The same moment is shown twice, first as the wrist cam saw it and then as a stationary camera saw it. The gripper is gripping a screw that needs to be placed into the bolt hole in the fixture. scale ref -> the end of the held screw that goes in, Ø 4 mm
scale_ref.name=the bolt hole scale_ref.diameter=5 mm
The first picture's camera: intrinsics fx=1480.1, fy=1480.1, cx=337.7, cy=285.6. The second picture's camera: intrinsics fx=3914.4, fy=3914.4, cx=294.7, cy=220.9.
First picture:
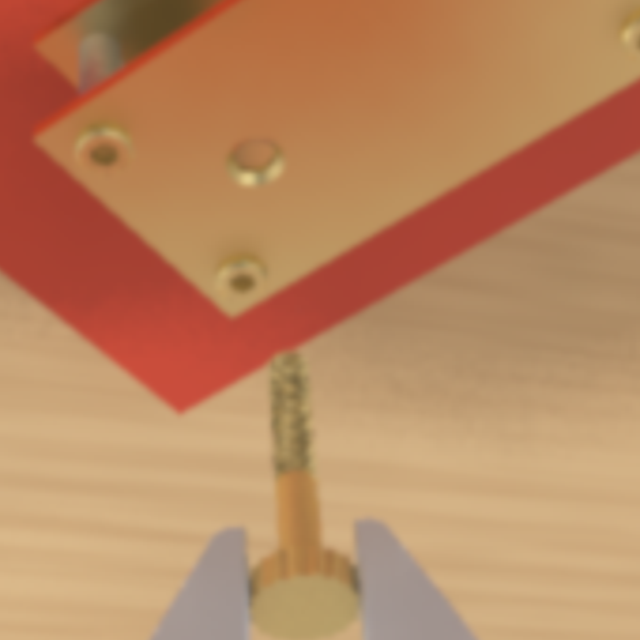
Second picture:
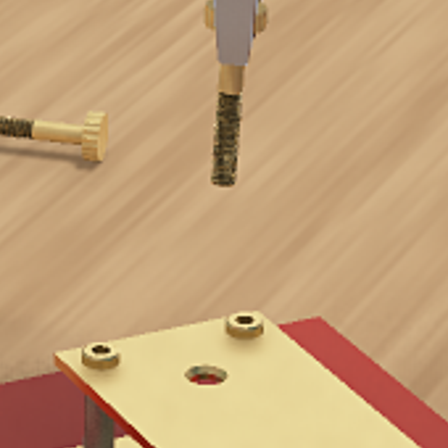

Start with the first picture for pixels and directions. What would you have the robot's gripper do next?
Swing the screw's tail end 4 degrees right and 2 degrees farther from the camera, pivoting on its tip. Shift the screw 2 mm farther from the camera. Then guide it straight in.
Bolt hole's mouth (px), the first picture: [255, 162]
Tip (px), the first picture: [288, 365]
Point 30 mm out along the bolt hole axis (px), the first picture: [285, 350]
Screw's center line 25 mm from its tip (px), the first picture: [302, 572]
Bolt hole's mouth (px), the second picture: [206, 375]
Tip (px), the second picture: [223, 182]
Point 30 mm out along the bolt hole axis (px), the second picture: [212, 203]
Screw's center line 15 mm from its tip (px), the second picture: [230, 91]
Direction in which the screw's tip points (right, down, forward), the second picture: [-0.08, 0.93, 0.36]
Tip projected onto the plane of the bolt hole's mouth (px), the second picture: [216, 375]
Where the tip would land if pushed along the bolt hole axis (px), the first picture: [253, 151]
